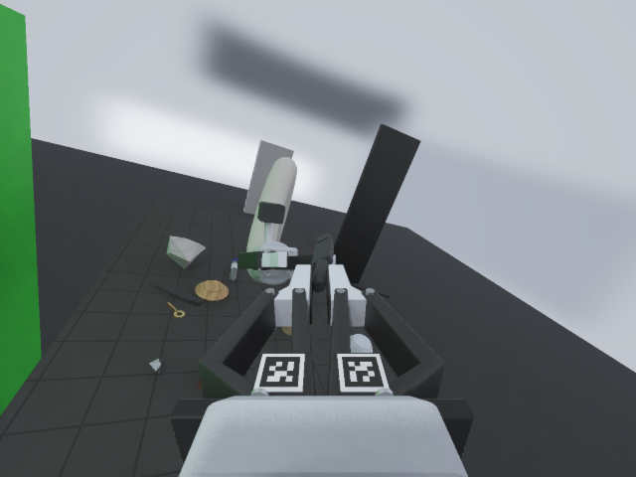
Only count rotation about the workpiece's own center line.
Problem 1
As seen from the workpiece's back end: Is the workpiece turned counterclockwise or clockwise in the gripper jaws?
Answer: Counterclockwise
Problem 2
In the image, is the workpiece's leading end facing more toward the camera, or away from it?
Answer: Away
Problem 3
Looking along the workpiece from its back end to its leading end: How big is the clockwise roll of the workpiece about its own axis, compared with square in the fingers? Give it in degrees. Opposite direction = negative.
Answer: -28
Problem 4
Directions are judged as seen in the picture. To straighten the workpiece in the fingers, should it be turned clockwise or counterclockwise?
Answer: Clockwise
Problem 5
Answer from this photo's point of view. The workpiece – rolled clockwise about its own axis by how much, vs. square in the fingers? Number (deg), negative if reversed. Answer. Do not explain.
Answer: -28
